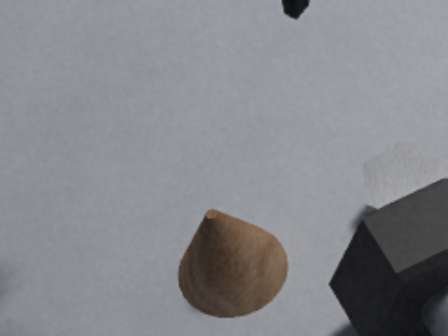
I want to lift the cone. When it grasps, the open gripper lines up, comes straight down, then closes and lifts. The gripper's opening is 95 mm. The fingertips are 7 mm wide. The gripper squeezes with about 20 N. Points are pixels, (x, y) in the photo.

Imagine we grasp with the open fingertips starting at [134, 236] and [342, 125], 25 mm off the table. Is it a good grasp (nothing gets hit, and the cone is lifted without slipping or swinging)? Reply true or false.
false
